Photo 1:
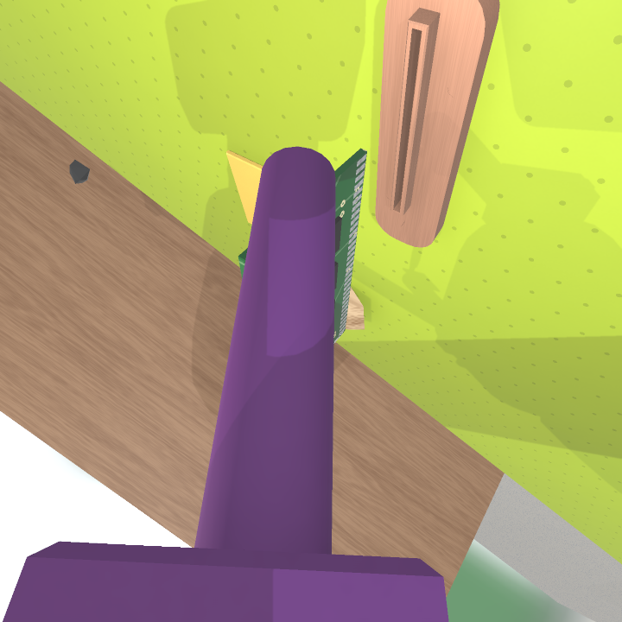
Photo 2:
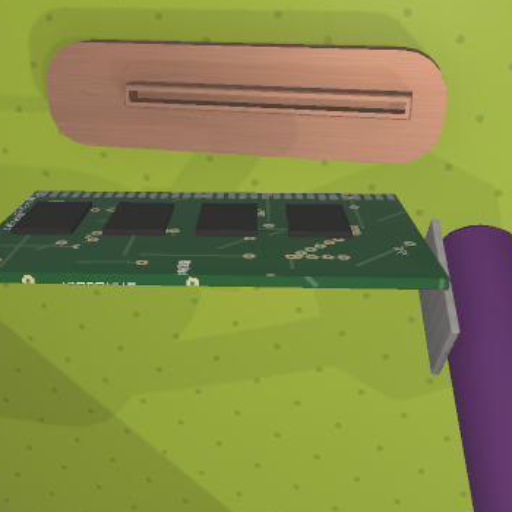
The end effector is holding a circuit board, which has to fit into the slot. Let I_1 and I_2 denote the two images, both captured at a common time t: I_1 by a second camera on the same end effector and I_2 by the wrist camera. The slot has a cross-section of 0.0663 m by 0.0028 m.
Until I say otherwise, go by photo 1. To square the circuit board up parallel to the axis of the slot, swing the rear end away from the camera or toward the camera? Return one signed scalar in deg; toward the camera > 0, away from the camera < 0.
-10
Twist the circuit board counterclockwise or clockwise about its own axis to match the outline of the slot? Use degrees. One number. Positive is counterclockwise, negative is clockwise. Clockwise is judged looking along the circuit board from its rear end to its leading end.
-1
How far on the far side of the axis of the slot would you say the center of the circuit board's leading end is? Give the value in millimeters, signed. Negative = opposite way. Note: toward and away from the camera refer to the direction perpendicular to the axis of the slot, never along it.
-3.8
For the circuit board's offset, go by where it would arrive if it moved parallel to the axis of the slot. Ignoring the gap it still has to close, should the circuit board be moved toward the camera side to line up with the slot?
No
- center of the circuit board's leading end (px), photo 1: [351, 258]
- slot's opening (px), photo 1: [404, 139]
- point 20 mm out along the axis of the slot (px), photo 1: [371, 182]
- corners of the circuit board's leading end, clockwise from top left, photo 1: [360, 152], [367, 155], [345, 327], [341, 325]
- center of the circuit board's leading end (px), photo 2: [213, 196]
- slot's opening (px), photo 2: [260, 102]
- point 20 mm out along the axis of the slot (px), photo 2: [242, 118]
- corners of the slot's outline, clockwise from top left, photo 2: [129, 90], [405, 102], [404, 114], [129, 101]
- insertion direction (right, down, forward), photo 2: [0.24, -0.34, 0.91]
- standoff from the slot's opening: 45.9 mm
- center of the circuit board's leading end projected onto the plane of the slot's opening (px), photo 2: [260, 140]
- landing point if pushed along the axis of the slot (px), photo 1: [432, 149]
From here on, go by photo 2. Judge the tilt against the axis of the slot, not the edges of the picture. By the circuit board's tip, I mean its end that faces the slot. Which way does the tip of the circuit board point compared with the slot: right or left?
Left
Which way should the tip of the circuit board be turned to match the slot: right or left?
Right
